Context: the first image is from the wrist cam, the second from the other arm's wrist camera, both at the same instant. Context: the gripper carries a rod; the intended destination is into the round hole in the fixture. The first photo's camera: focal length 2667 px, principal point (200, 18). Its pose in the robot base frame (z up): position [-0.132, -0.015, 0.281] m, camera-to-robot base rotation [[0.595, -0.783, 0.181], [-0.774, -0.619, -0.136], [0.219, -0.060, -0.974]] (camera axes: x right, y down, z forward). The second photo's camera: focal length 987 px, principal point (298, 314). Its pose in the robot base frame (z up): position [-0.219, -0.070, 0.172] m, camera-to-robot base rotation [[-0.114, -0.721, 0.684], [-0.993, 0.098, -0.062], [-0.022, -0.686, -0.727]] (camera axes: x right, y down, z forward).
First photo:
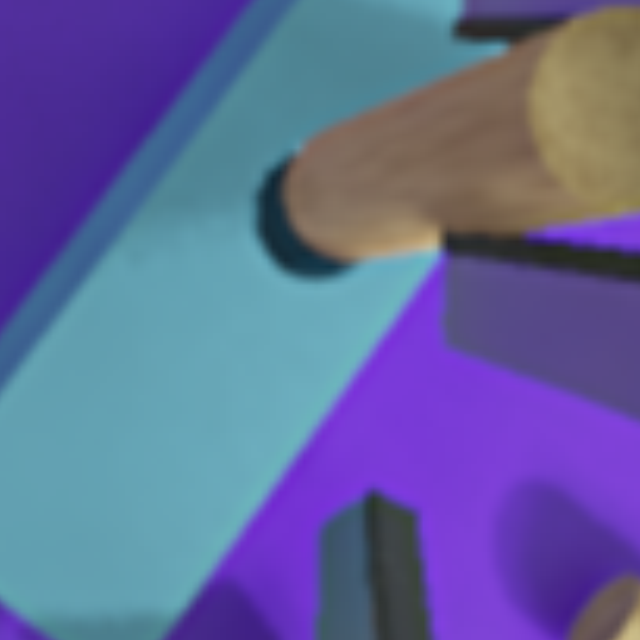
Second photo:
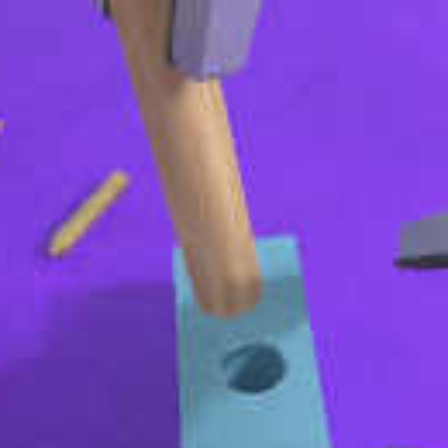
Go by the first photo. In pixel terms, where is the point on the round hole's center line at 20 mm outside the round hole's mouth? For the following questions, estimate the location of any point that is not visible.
(373, 217)
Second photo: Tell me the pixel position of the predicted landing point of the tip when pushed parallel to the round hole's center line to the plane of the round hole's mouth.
(236, 366)
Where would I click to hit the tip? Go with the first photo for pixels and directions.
(353, 191)
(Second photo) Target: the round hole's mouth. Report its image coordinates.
(252, 366)
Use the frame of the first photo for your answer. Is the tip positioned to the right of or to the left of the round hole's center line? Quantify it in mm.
2 mm left
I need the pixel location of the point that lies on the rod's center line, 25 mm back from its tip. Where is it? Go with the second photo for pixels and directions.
(202, 186)
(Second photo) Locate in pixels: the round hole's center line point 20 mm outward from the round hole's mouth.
(246, 295)
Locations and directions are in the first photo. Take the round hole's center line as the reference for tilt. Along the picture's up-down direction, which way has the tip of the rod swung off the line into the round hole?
Downward
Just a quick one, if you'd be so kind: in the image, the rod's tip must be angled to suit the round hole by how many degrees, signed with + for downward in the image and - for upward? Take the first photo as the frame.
-4°
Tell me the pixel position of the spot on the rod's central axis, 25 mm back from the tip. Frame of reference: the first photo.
(413, 174)
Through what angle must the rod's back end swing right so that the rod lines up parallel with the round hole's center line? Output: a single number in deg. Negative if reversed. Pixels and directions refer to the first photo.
5
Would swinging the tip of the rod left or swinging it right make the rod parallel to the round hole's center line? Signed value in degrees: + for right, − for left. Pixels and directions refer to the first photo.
-5
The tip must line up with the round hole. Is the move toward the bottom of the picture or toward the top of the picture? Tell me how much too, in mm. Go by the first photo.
2 mm down
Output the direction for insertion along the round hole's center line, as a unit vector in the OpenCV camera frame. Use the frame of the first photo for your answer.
[-0.22, 0.06, 0.97]
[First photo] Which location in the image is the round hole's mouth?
(316, 214)
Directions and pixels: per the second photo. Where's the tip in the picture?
(228, 291)
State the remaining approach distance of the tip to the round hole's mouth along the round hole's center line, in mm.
21 mm
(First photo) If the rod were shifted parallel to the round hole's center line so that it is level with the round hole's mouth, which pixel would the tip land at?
(296, 190)
